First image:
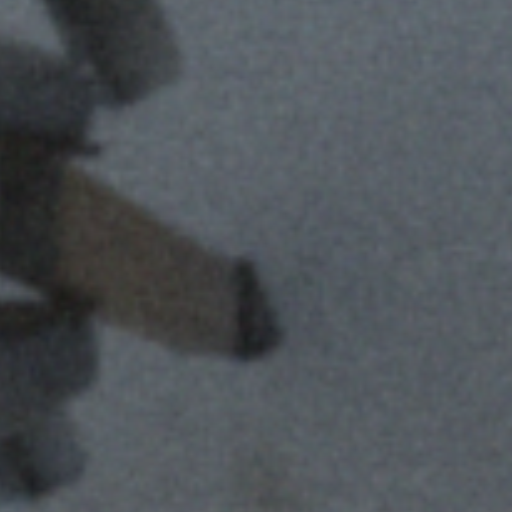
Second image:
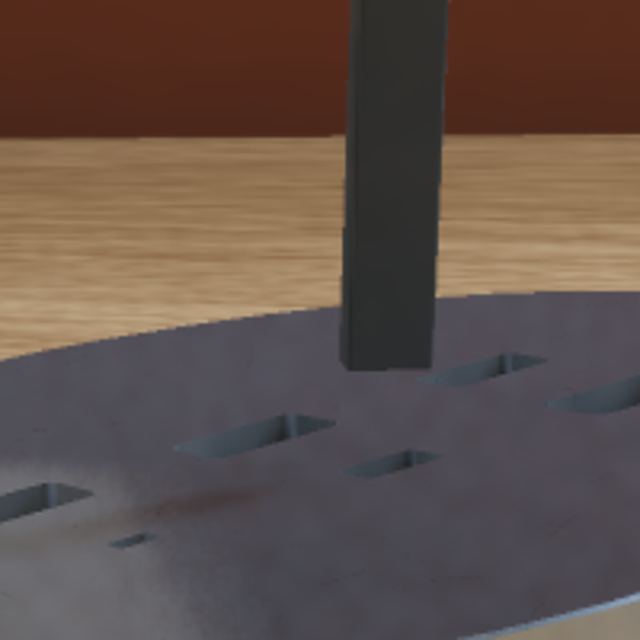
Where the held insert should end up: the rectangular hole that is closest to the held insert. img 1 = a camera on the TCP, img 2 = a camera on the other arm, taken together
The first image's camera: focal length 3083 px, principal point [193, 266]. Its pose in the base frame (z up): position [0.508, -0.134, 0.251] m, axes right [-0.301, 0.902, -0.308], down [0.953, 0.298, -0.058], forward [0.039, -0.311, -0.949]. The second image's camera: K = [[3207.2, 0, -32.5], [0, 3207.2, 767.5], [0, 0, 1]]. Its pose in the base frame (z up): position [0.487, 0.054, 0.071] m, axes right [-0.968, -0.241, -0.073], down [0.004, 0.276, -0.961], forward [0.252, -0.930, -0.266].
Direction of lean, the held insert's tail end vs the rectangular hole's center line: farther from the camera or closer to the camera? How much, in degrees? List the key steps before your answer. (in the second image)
If it were straight, the held insert would be seen about 78° from end-on
It's seen about 75° from end-on
Its tail end leans 78 - 75 = 3° closer to the camera, so its leading end points farther from the camera
=> 3° closer
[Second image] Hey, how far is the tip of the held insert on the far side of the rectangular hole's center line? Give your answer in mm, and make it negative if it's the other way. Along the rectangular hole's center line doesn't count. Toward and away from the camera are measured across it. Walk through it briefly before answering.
The second image: leading end at [385, 363], rectangular hole at [390, 463]
The first image: leading end at [207, 308], rectangular hole at [239, 312]
Let g be the gap along the axis, d the offset away from the second image's camera, and s the offset to the right in the second image
s ≈ 0.6 mm
In the second image it looks 8.1 mm out along the axis: 0.97 g + 0.24 d = 8.1
In the first image it looks 2.3 mm out along the axis: 0.26 g + 0.91 d - 0.32 s = 2.3
Solving: g = 8.3 mm, d = 0.4 mm
=> 0.4
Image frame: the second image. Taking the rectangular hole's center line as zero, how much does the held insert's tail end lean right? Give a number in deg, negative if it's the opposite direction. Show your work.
Leading end at [385, 363]
20 mm back along its center line: [395, 115]
If it were straight, that would be at [355, 116]
The difference has a component of 39.6 px right
At about 12.83 px/mm, that's 39.6 / 12.83 = 3.1 mm
Its tail end leans asin(3.1 / 20) = 9° that way, so its leading end points left
=> 9
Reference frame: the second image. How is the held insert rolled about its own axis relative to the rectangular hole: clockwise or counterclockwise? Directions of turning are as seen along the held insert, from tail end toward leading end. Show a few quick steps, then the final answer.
Across its leading end, its midline runs from [342, 364] to [428, 362]
Matched to the rectangular hole, that would run from [349, 369] to [420, 357]
So it's rolled about 24° clockwise
=> Clockwise
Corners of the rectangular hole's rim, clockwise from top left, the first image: [190, 280], [247, 253], [288, 344], [231, 371]
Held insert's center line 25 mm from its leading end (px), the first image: [135, 271]
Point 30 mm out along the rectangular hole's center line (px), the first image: [127, 332]
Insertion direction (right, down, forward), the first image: [0.27, -0.03, 0.96]
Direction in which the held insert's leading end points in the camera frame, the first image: [0.20, 0.11, 0.97]
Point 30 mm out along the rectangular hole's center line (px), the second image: [345, 95]
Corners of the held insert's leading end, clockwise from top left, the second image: [337, 357], [422, 355], [434, 368], [347, 371]
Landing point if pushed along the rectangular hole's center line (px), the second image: [397, 461]
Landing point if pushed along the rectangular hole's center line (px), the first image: [235, 304]
